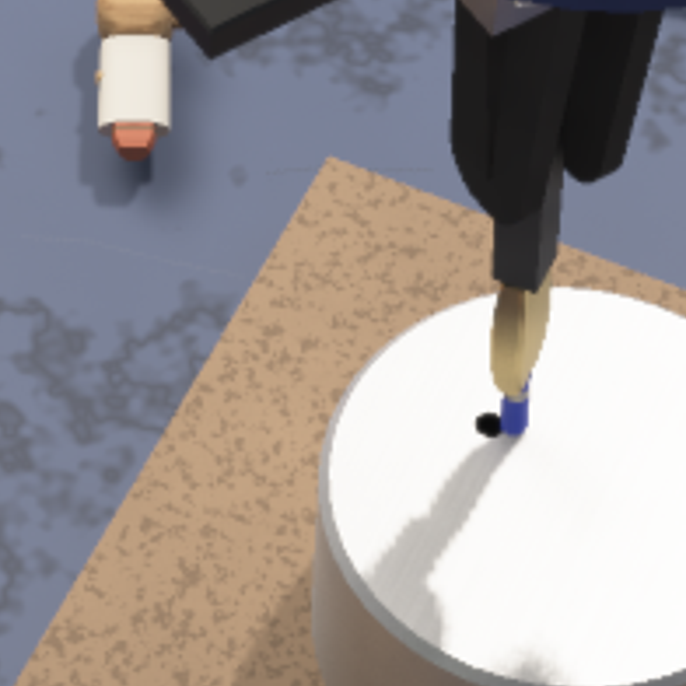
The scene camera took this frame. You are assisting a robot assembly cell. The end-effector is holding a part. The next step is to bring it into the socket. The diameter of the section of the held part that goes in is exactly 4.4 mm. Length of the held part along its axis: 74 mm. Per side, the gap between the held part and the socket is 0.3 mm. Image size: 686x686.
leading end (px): (513, 425)
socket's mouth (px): (489, 424)
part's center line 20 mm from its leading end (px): (519, 346)
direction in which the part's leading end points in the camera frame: [-0.01, 0.62, 0.78]
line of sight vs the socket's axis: 35°
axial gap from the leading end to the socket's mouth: 0.7 mm
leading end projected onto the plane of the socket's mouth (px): (513, 427)
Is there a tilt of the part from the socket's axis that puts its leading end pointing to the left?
no
